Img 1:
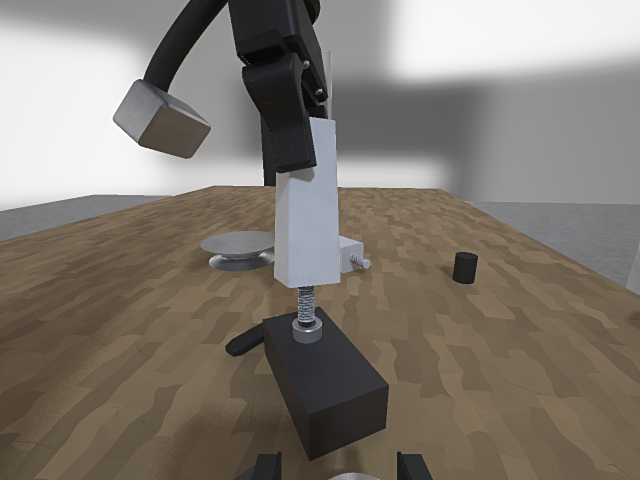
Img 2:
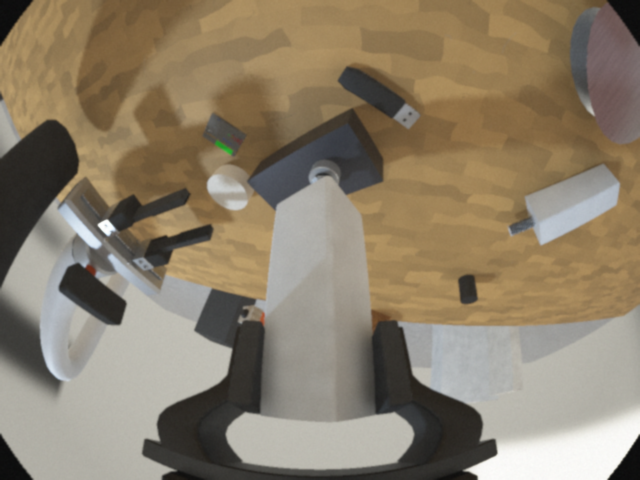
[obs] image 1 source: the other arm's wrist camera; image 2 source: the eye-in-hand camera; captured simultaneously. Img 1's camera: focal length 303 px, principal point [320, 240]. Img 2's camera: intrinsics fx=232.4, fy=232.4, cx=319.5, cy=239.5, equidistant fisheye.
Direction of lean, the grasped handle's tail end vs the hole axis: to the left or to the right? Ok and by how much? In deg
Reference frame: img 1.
0.7° right
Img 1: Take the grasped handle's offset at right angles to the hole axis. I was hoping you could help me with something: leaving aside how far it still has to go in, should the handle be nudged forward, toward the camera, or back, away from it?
back
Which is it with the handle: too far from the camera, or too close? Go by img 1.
Too close to the camera, 1.4 mm.
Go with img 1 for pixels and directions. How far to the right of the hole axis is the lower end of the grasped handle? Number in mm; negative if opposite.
-0.4
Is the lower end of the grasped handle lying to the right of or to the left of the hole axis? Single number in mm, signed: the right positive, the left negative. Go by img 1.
-0.4
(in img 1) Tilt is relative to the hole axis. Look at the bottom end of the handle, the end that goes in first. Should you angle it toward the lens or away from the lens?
away
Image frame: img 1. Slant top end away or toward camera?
toward
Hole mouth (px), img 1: [307, 322]
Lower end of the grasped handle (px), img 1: [306, 319]
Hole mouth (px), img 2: [323, 180]
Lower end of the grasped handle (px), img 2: [319, 182]
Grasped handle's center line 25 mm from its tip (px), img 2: [319, 213]
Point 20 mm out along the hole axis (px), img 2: [315, 203]
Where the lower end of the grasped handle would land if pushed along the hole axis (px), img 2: [321, 179]
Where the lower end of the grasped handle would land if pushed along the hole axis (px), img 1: [306, 323]
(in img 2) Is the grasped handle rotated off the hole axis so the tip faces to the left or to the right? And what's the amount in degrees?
10.7° left
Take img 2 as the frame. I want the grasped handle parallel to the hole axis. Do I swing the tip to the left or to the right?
Right
